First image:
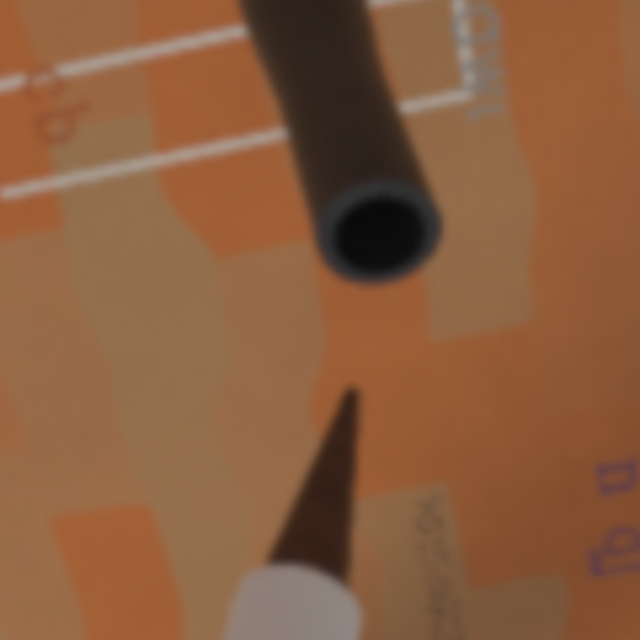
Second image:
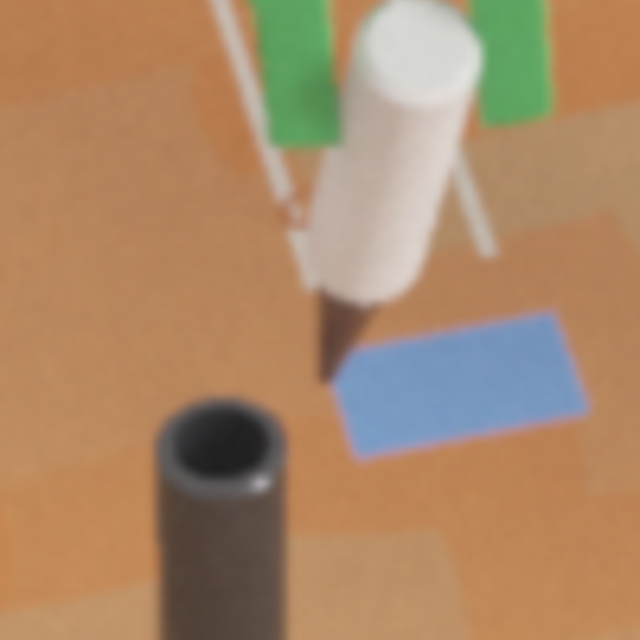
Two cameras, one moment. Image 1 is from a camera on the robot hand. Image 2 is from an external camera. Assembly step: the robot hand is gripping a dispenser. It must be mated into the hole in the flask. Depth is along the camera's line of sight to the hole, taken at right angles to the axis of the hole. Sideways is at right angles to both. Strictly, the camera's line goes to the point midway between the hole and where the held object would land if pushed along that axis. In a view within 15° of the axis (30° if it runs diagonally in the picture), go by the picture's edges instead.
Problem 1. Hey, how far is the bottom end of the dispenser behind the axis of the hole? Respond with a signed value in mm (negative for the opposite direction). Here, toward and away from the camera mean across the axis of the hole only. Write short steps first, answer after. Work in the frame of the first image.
The first image: tip at [352, 393], hole at [379, 235]
The second image: tip at [326, 377], hole at [221, 443]
Let g be the gap along the axis, d the offset away from the first image's camera, and s the offset to the right in the first image
s ≈ -7.3 mm
In the first image it looks 14.8 mm out along the axis: 0.56 g + 0.83 d + 0.03 s = 14.8
In the second image it looks 10.4 mm across the axis (right is positive): 0.95 d - 0.3 s = 10.4
Solving: g = 14.0 mm, d = 8.6 mm
Answer: 8.6
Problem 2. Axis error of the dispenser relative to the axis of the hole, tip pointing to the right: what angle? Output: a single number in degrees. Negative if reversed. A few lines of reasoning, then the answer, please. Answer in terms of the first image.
Tip at [352, 393]
30 mm back along its center line: [297, 613]
If it were straight, that would be at [408, 599]
The difference has a component of 111.0 px to the left
At about 11.24 px/mm, that's 111.0 / 11.24 = 9.9 mm
Its rear end leans asin(9.9 / 30) = 19° that way, so its tip points to the right
Answer: 19
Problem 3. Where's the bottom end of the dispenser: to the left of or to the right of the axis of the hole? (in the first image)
left
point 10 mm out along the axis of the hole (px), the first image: [396, 287]
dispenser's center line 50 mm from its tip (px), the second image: [389, 151]
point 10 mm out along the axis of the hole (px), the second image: [220, 375]
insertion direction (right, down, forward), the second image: [-0.08, 0.78, 0.62]
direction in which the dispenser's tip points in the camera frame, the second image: [-0.22, 0.54, 0.81]
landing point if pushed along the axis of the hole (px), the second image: [326, 473]
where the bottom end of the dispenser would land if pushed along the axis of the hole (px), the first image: [332, 315]
